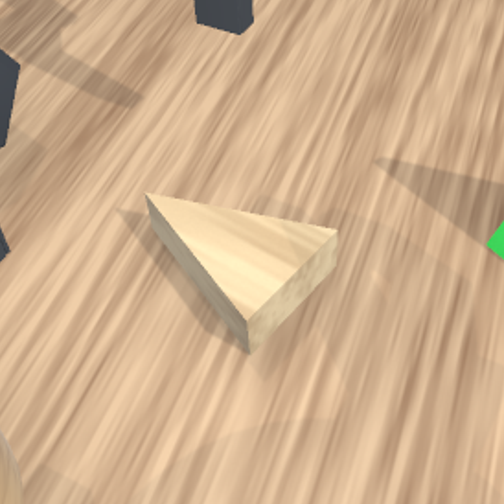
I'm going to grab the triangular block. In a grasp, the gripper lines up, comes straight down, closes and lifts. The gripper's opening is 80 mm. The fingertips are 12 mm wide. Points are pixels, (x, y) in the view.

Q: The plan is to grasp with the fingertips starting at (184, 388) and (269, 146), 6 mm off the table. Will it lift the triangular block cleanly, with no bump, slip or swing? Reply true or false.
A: true
